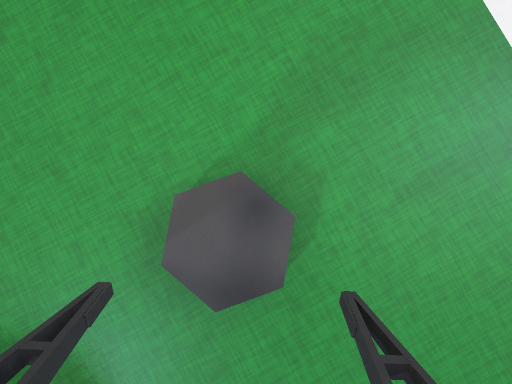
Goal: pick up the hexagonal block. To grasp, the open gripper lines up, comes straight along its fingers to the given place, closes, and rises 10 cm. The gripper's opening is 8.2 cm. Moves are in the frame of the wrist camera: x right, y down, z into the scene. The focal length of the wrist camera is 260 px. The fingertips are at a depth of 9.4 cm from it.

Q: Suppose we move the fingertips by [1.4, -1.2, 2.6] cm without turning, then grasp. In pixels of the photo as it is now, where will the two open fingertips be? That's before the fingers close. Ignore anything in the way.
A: [174, 240] and [352, 247]

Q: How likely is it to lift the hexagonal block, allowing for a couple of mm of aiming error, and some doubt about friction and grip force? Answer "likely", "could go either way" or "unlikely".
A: could go either way
